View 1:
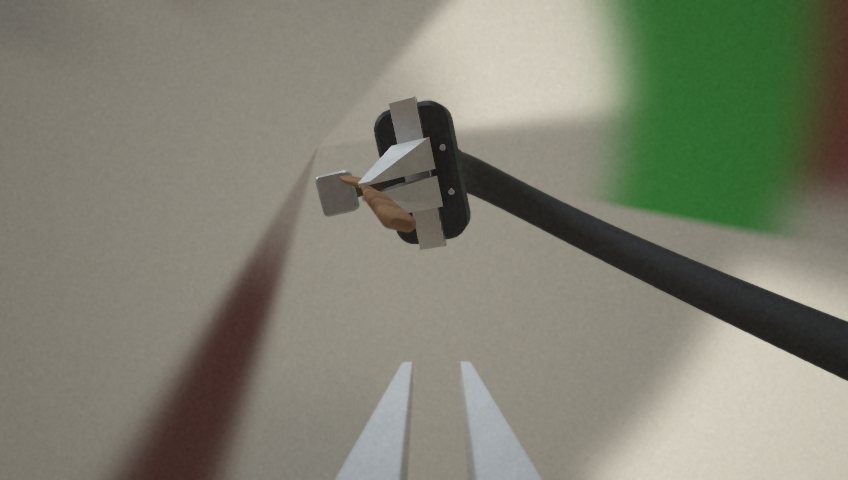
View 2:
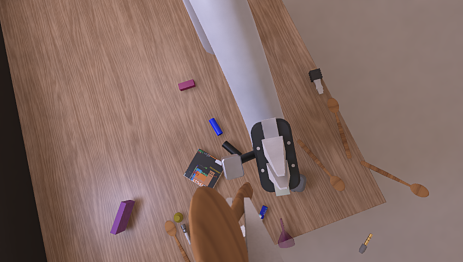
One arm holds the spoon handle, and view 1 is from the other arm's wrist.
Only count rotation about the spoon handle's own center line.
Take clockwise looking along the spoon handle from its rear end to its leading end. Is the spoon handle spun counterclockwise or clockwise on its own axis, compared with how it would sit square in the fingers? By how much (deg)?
26° counterclockwise
